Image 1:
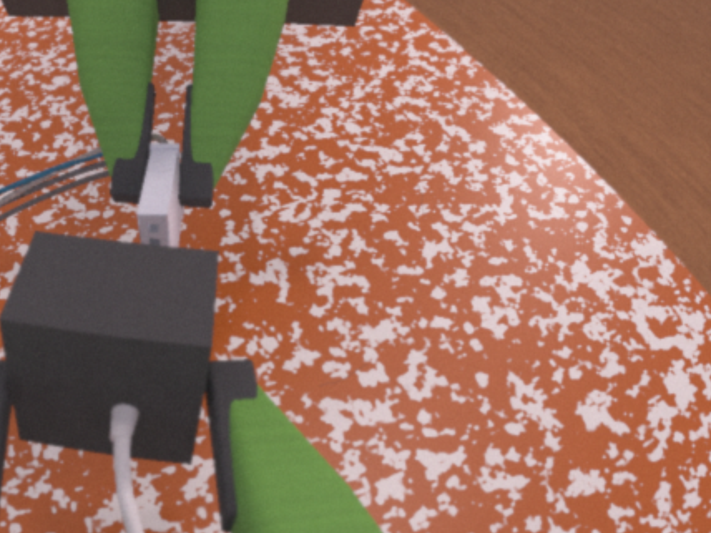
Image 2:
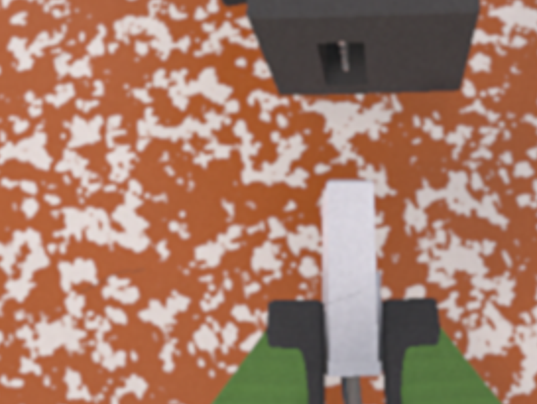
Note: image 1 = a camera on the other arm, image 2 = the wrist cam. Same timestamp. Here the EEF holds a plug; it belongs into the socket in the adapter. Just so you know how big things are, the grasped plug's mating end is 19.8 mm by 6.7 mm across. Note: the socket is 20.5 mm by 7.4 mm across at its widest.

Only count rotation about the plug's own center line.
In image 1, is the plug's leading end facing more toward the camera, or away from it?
Toward
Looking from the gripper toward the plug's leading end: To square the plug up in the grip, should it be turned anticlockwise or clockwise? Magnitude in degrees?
Anticlockwise, 4 degrees
